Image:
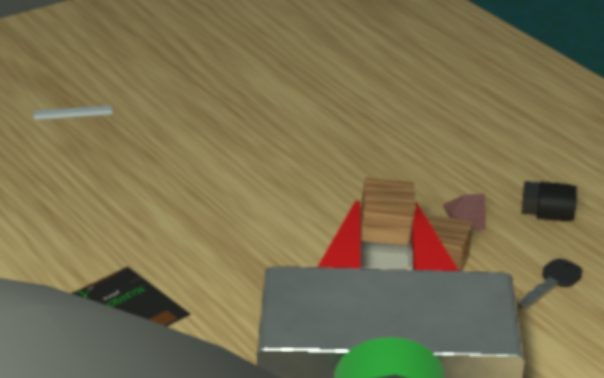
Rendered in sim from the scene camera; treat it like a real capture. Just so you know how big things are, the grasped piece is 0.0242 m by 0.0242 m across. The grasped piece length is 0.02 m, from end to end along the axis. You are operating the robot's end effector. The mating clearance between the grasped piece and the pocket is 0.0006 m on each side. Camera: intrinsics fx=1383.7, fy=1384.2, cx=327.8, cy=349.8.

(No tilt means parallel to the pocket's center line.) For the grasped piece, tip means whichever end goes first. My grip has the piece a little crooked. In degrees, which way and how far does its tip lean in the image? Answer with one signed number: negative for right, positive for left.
5°
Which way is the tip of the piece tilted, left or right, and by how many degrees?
Left, 5 degrees
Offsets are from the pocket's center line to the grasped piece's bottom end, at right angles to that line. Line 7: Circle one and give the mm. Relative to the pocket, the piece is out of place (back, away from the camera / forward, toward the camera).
Back, away from the camera, 4.2 mm
